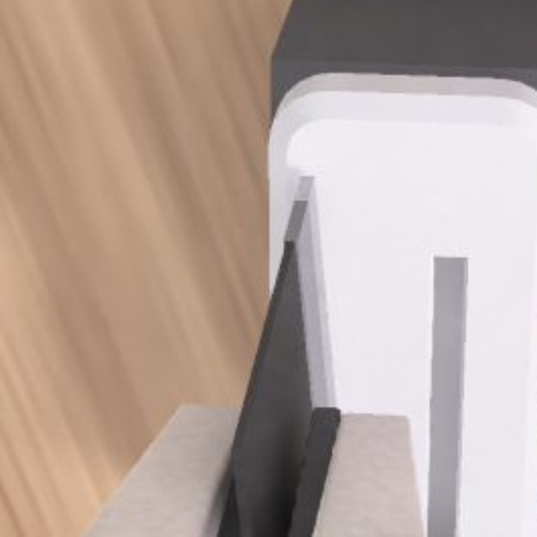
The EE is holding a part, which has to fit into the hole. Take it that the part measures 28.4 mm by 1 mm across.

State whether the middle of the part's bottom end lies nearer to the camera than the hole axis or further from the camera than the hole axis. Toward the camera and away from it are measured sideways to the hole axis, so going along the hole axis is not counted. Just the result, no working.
Nearer

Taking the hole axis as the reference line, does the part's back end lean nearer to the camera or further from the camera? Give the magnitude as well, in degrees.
Nearer, 0.5°

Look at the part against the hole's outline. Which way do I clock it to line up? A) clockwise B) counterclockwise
A

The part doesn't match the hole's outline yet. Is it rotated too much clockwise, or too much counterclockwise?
It's rotated too much counterclockwise.

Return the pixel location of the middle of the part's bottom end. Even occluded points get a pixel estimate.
(323, 340)

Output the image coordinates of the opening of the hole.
(444, 423)

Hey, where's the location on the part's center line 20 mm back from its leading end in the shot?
(291, 507)

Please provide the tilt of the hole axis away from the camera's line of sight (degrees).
35.5°

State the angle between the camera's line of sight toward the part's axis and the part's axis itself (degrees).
32.7°

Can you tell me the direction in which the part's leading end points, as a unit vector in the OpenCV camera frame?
[0.00, -0.30, 0.95]

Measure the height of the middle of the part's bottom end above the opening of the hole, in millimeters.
0.8 mm

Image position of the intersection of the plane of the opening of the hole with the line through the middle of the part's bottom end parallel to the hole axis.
(324, 334)

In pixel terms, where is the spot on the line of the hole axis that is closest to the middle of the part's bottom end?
(443, 429)

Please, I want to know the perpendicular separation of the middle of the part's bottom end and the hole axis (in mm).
12.3 mm
